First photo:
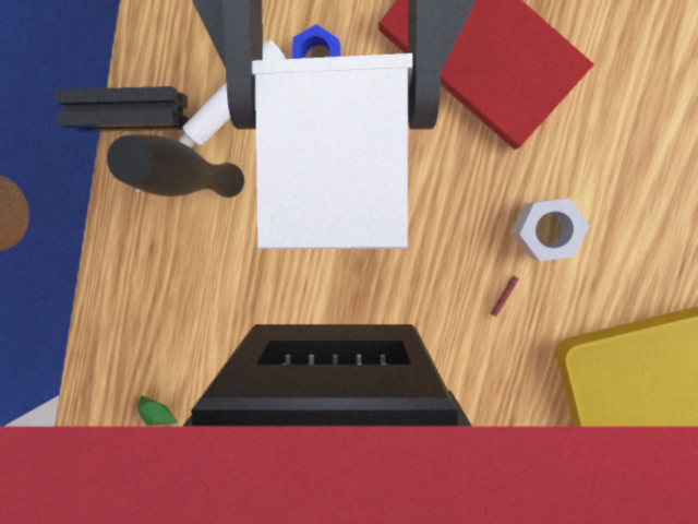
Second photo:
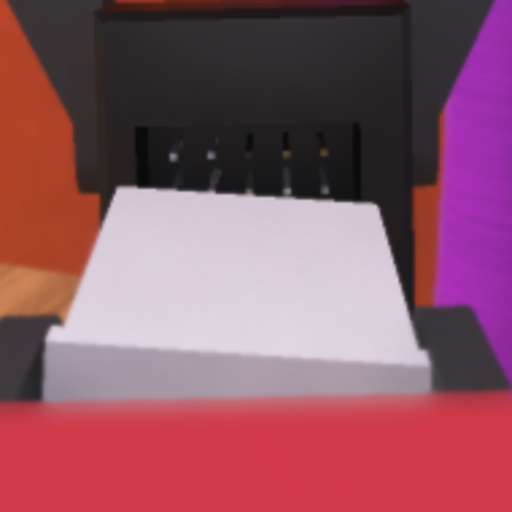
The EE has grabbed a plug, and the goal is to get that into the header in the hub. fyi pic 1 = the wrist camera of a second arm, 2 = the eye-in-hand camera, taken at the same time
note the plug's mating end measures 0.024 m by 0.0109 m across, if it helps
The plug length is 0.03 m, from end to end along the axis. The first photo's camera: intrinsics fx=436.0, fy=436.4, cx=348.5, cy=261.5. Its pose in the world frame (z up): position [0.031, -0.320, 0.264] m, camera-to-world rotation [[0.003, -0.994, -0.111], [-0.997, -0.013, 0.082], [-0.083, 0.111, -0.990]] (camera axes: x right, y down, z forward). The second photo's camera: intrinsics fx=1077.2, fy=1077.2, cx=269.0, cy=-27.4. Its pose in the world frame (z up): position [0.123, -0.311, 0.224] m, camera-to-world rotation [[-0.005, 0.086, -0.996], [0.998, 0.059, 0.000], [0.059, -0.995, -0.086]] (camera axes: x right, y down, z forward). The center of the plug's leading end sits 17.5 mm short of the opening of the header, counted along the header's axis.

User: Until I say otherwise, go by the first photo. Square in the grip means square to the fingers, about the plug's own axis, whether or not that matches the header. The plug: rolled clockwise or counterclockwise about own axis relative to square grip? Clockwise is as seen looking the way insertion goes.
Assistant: Clockwise
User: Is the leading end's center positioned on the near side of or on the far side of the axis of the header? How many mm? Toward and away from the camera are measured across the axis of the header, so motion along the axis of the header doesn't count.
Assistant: Far side, 2.7 mm
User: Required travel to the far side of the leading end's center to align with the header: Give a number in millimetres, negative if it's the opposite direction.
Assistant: -2.7
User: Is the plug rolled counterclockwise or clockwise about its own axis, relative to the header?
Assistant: Clockwise
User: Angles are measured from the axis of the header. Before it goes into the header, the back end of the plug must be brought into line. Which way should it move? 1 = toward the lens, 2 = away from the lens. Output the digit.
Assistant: 1
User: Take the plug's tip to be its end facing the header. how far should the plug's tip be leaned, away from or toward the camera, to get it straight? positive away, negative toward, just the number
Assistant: +6°
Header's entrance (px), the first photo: (334, 351)
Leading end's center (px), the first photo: (335, 248)
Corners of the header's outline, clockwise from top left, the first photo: (269, 340), (402, 340), (411, 364), (255, 364)
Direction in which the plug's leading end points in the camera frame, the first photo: [0.00, 1.00, 0.04]
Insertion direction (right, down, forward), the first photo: [0.00, 0.99, 0.15]
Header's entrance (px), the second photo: (248, 176)
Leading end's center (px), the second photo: (243, 250)
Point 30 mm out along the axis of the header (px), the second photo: (240, 263)
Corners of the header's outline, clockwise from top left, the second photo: (134, 127), (360, 121), (362, 226), (137, 231)
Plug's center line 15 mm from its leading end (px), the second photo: (240, 326)
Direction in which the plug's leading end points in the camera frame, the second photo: [-0.01, -0.15, 0.99]
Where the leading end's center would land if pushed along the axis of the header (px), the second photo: (247, 201)
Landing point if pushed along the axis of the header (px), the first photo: (336, 346)
